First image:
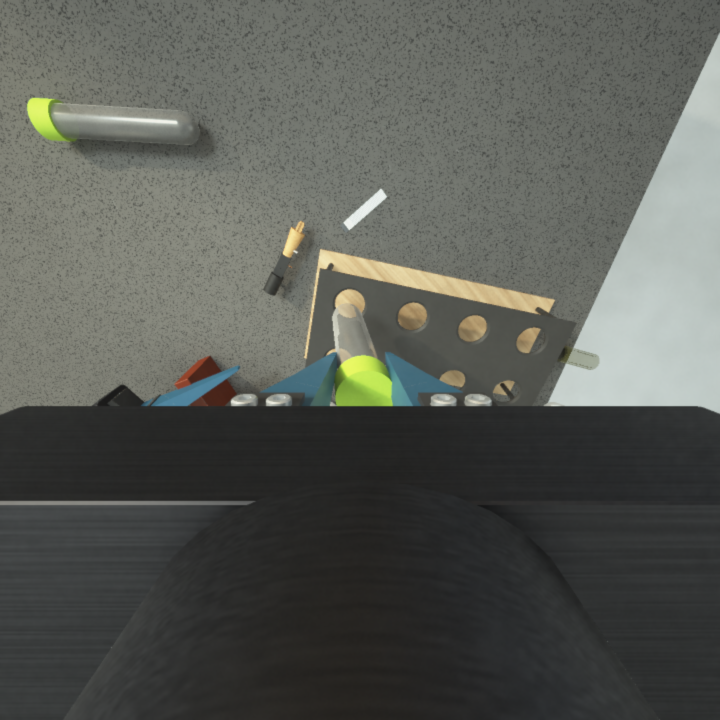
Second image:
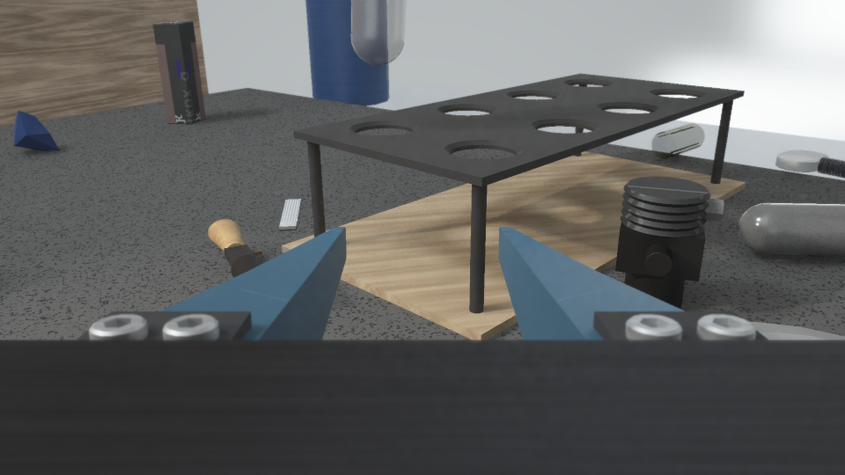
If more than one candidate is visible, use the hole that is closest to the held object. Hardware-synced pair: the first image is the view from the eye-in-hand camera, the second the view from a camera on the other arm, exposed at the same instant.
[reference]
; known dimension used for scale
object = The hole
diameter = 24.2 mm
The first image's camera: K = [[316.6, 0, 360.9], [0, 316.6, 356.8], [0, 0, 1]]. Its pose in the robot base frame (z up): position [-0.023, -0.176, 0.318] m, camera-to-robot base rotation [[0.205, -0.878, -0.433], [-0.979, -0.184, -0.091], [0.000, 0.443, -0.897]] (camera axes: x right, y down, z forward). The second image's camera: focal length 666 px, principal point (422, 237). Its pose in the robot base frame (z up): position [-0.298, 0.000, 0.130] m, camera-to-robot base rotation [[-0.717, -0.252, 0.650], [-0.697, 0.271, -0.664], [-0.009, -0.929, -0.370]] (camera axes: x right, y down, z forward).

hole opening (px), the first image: (349, 304)
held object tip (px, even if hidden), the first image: (346, 313)
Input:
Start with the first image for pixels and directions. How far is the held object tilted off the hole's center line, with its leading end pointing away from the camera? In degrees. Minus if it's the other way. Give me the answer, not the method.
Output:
1
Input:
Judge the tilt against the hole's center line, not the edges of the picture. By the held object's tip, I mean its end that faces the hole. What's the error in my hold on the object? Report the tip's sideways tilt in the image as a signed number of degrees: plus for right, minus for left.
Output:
-6°
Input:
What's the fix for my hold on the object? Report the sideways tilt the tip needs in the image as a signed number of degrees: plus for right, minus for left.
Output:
6°
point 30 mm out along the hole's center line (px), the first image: (348, 317)
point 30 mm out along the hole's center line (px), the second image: (381, 52)
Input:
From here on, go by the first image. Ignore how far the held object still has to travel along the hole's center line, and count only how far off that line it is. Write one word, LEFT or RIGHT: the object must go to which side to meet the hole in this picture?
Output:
RIGHT
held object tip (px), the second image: (377, 64)
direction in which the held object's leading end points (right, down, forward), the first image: [-0.11, -0.43, 0.89]
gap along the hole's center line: 25 mm
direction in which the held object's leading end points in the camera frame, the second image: [-0.05, 0.96, 0.27]
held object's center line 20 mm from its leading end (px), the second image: (378, 11)
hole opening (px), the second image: (383, 127)
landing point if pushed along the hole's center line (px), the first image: (347, 303)
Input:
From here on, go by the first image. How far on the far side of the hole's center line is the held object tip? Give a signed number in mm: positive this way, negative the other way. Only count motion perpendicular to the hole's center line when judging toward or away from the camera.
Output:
-1
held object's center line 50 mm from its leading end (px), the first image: (352, 340)
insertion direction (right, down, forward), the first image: [0.00, -0.44, 0.90]
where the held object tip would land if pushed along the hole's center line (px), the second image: (379, 128)
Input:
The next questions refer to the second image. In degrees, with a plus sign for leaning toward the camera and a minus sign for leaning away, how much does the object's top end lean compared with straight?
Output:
-6°
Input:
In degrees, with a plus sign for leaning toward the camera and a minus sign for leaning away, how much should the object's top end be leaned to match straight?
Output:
+6°
